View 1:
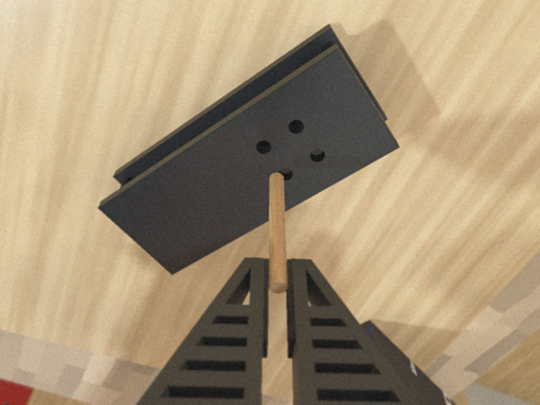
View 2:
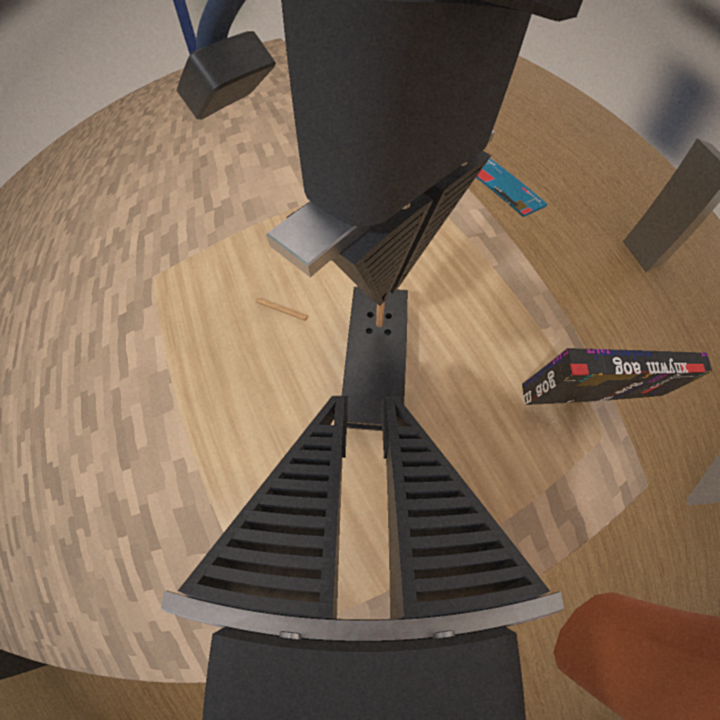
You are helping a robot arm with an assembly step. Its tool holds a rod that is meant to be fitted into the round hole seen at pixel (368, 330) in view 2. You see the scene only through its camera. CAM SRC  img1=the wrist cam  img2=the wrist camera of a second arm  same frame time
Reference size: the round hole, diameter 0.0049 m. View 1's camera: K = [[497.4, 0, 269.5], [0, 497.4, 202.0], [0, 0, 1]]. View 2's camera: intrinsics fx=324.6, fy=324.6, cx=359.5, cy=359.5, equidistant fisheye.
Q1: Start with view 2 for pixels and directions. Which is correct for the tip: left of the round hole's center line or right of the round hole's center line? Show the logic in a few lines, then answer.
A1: Tip at (379, 324), round hole at (368, 330)
Gap along the axis ≈ 10.0 mm
Pushed straight in, it lands at (379, 331)
Its miss has a component of 10.2 px right
Scale that way ≈ 1.5 px/mm
Offset = 10.2 / 1.5 = 6.8 mm
=> right
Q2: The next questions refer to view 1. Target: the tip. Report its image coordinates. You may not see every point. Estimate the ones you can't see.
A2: (276, 178)
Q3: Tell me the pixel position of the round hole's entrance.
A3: (263, 147)
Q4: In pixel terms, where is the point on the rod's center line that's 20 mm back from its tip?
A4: (277, 216)
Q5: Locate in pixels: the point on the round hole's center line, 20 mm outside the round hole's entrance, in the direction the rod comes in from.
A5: (262, 180)
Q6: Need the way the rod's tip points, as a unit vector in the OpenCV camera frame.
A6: [0.00, -0.57, 0.82]
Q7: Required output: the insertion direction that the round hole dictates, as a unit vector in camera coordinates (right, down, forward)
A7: [0.00, -0.57, 0.82]
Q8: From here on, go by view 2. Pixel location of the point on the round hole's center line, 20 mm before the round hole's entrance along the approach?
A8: (368, 316)
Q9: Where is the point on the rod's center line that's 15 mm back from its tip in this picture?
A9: (380, 312)
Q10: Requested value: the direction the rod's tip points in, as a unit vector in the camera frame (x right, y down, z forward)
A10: [0.03, 0.37, 0.93]
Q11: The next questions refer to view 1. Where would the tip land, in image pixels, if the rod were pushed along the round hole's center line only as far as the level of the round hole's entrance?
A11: (276, 161)
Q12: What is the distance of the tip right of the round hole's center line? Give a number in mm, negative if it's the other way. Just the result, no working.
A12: 4.1
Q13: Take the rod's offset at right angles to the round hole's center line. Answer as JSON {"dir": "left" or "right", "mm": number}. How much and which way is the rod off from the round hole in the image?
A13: {"dir": "right", "mm": 4.1}
